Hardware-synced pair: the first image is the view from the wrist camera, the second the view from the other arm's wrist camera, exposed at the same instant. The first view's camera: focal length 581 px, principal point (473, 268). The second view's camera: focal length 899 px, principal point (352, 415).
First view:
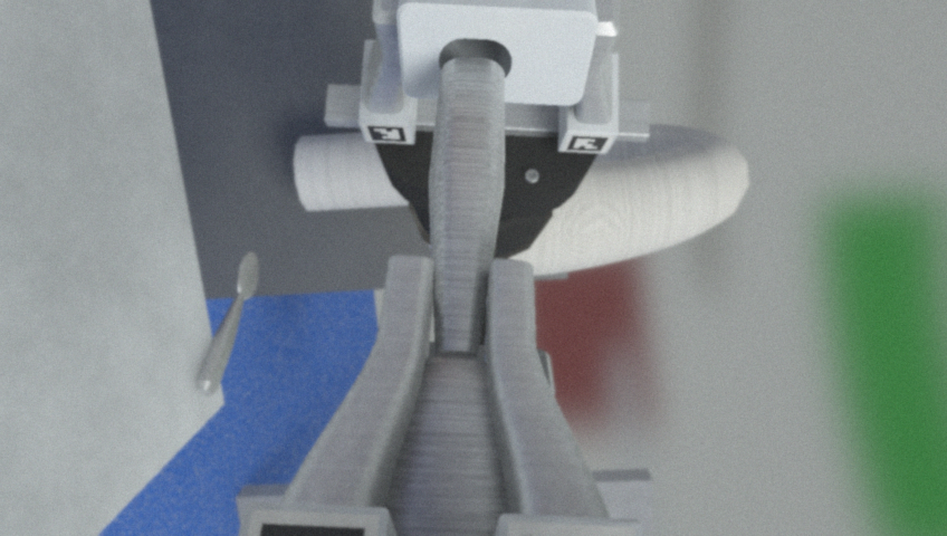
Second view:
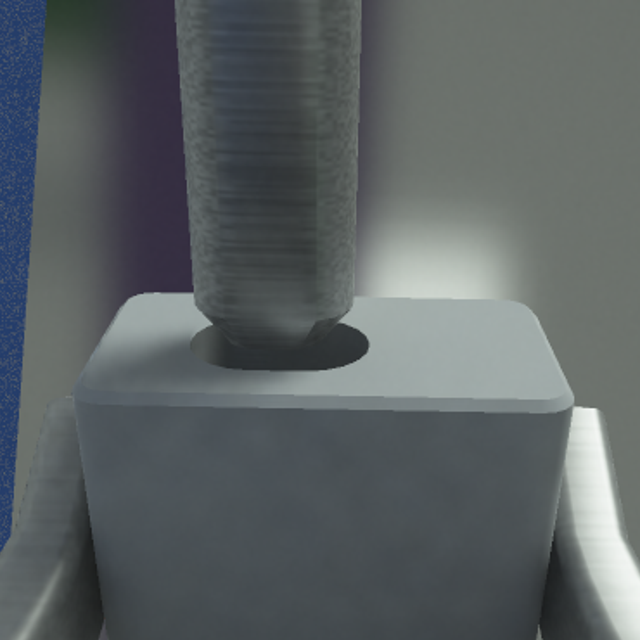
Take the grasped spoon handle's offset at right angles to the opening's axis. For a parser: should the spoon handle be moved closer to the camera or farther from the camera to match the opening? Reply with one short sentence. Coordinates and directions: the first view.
It should be moved closer to the camera.

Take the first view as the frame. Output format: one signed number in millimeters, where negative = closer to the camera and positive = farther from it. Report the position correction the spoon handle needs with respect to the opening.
-1
